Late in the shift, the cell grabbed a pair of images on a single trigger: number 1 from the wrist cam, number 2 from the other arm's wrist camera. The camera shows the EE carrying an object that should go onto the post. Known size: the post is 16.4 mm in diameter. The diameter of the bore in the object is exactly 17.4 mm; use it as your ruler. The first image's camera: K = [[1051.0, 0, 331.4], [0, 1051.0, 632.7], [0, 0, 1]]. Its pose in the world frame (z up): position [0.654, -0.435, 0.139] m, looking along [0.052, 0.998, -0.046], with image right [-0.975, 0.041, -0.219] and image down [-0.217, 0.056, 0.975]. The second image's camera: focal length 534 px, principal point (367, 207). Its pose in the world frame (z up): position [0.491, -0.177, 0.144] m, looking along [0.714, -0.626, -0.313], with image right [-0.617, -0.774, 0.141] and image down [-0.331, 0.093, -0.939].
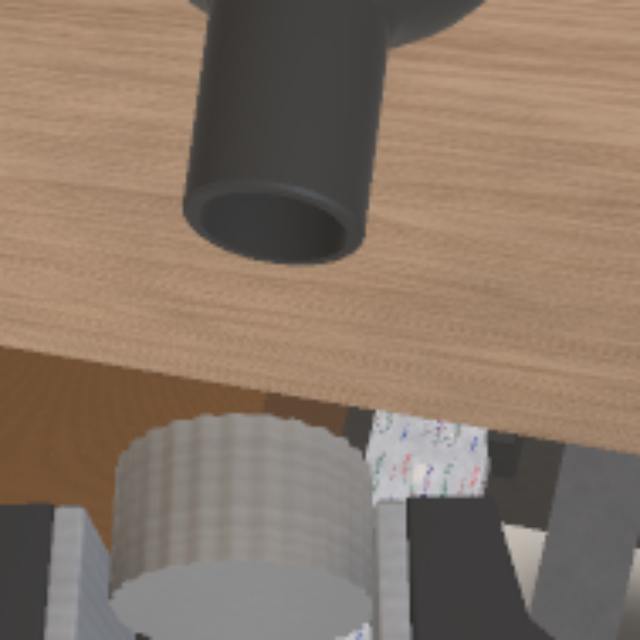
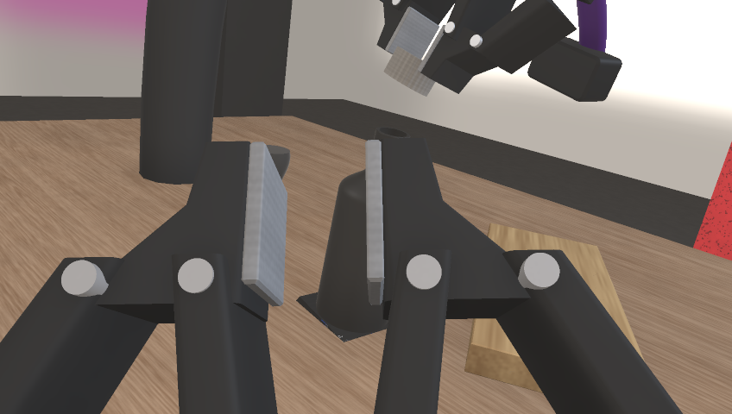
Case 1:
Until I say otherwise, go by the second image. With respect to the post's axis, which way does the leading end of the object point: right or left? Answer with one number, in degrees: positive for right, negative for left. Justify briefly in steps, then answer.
Leading end at (405, 83)
10 mm back along its center line: (416, 63)
If it were straight, that would be at (410, 61)
The difference has a component of 6.7 px right
At about 2.27 px/mm, that's 6.7 / 2.27 = 3.0 mm
Its back end leans asin(3.0 / 10) = 17° that way, so its leading end points left
=> -17
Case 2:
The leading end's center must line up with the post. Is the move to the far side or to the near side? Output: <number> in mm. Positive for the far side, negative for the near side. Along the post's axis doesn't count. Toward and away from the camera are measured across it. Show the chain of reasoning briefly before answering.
The second image: leading end at (405, 83), post at (393, 132)
The first image: leading end at (245, 479), post at (273, 228)
Let g be the gap along the axis, d the offset away from the second image's camera, and s the offset to the right in the second image
s ≈ 0.4 mm
In the second image it looks 22.0 mm out along the axis: 0.97 g + 0.24 d = 22.0
In the first image it looks 0.4 mm across the axis (right is positive): -0.82 d + 0.57 s = 0.4
Solving: g = 22.7 mm, d = -0.2 mm
=> 0.2
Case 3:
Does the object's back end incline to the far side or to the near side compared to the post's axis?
Far side
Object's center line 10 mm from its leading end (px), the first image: (243, 585)
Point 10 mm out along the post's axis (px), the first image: (259, 338)
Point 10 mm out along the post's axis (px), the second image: (398, 111)
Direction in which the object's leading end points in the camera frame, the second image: [-0.49, 0.82, 0.29]
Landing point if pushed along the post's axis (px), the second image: (394, 132)
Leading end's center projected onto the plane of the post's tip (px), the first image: (278, 228)
